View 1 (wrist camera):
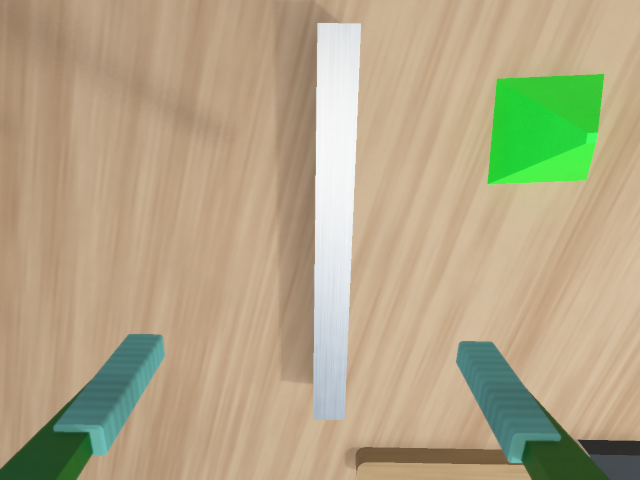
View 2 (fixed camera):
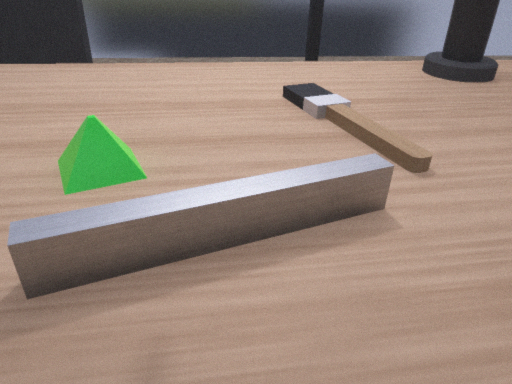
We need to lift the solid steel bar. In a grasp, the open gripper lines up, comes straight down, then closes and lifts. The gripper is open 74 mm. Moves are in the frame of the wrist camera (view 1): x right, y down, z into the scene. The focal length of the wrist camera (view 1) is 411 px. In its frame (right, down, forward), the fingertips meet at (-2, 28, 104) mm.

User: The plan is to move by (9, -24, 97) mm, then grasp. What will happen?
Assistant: It's held firmly, and lifts cleanly.
